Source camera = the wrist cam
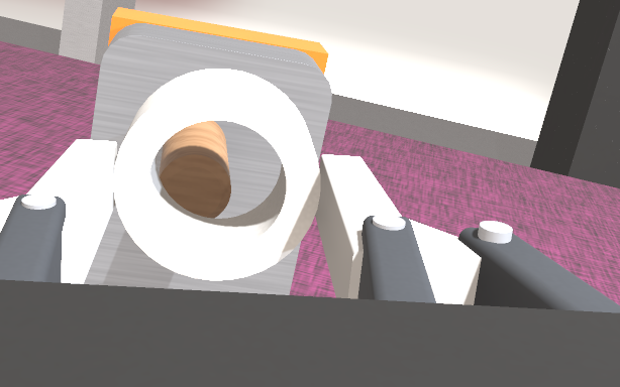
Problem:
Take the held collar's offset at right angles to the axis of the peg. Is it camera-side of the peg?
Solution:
Yes.
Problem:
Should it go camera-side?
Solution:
No.
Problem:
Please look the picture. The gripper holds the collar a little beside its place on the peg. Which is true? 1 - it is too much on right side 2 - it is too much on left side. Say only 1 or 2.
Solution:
1
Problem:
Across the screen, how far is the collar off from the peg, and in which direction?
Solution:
5 mm to the right
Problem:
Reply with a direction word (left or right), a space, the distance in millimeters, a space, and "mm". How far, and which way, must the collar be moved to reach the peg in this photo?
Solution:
left 5 mm
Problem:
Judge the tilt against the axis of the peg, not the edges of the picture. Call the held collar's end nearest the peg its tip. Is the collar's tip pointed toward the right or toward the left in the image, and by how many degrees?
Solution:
Toward the right, 3°
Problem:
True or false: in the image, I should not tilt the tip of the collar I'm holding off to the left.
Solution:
False
